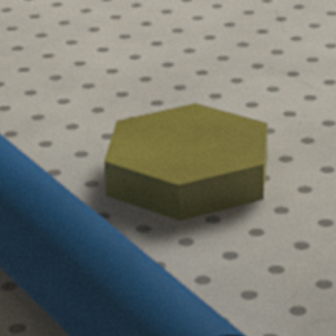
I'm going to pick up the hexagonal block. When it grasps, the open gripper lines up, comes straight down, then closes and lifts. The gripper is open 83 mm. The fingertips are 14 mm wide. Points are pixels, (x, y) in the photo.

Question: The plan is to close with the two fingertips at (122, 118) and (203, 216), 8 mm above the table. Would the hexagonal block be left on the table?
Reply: No.
